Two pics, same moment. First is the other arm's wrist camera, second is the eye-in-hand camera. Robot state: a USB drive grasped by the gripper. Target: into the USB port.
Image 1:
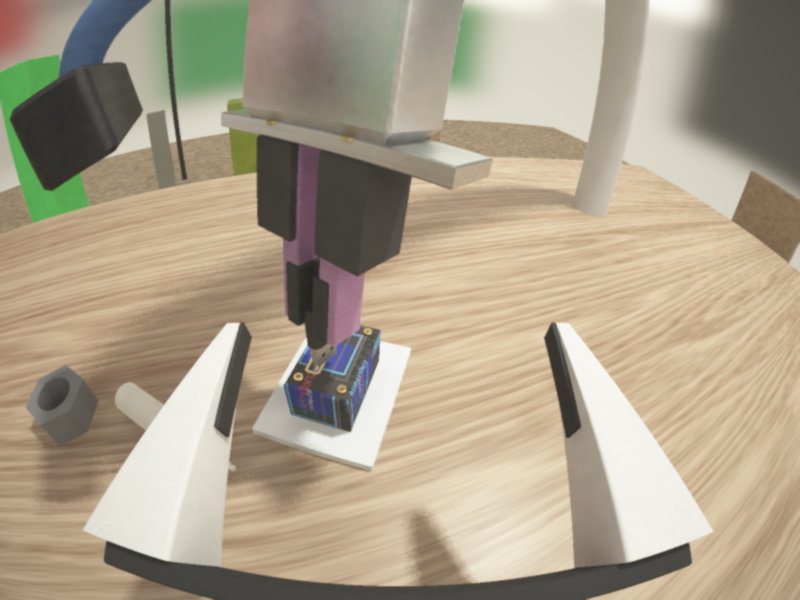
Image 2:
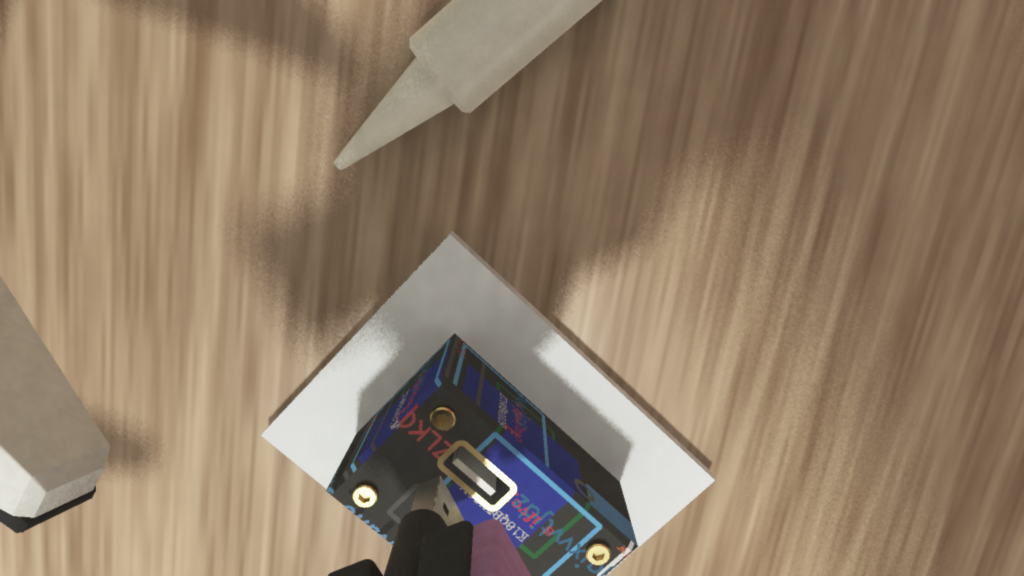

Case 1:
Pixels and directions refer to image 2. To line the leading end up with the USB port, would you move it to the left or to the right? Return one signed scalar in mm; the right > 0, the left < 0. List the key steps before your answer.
Leading end at x=444, y=508, USB port at x=477, y=476
Gap along the axis ≈ 7.0 mm
Pushed straight in, it lands at x=448, y=487
Its miss has a component of 26.5 px to the left
Scale that way ≈ 5.48 px/mm
Offset = 26.5 / 5.48 = 4.8 mm
So: 4.8
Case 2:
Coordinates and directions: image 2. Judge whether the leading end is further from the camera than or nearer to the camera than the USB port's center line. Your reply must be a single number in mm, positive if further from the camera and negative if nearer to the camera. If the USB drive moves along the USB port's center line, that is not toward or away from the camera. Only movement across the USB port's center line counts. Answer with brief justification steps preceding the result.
Image 2: leading end at x=444, y=508, USB port at x=477, y=476
Image 1: leading end at x=324, y=357, USB port at x=317, y=361
Let g be the gap along the axis, d the offset away from image 2's camera, and s the offset to the right in image 2
s ≈ -4.8 mm
In image 2 it looks 5.9 mm out along the axis: 0.49 g + 0.87 d + 0.03 s = 5.9
In image 1 it looks 1.5 mm out along the axis: 0.68 g + 0.08 d + 0.73 s = 1.5
Solving: g = 7.0 mm, d = 3.0 mm
So: 3.0
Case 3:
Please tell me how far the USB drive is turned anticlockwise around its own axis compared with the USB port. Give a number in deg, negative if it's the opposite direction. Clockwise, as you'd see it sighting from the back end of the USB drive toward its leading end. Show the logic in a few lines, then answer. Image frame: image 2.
Across its leading end, its midline runs from x=432, y=513 to x=456, y=503
Matched to the USB port, that would run from x=435, y=516 to x=453, y=499
So it's rolled about 22° clockwise
So: -22
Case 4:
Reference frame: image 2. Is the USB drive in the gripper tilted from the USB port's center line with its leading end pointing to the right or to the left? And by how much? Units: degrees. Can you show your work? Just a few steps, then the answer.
Leading end at x=444, y=508
10 mm back along its center line: x=437, y=543
If it were straight, that would be at x=437, y=543
The difference has a component of 0.0 px to the right
At about 6.32 px/mm, that's 0.0 / 6.32 = 0.0 mm
Its back end leans asin(0.0 / 10) = 0° that way
So: 0°
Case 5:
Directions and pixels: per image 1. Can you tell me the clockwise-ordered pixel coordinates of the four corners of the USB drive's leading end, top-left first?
x=312, y=362, x=330, y=348, x=337, y=352, x=319, y=367
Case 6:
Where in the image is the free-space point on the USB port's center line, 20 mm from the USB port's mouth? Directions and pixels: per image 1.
x=313, y=331
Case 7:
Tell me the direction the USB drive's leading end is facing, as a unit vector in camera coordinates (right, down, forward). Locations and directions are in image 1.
[-0.07, 0.78, 0.62]
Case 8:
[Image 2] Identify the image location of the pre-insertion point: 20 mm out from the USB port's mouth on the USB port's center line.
x=469, y=542
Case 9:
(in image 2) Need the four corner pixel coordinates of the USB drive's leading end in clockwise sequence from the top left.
x=417, y=484, x=440, y=474, x=471, y=531, x=447, y=540
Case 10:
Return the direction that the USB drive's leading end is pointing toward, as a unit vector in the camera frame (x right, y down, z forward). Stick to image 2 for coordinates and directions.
[0.01, -0.24, 0.97]
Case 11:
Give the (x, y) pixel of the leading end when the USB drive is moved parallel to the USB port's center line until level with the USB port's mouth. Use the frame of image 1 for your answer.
x=325, y=367
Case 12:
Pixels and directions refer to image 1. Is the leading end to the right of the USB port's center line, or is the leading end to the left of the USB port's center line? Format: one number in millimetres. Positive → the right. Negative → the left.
3.6
